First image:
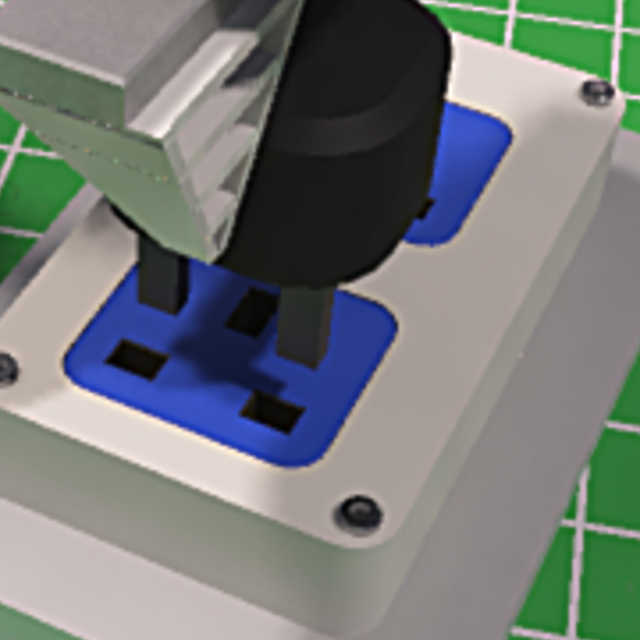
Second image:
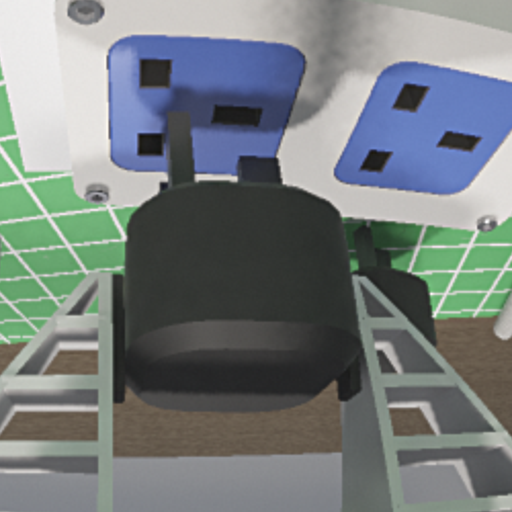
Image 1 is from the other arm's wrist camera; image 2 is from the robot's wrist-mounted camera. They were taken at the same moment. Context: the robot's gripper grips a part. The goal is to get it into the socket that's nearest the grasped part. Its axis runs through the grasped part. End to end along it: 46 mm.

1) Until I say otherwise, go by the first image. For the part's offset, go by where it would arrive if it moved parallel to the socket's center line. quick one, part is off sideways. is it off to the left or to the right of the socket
to the right

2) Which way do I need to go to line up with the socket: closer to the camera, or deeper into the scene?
Closer to the camera.

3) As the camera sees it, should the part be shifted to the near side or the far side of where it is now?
the near side
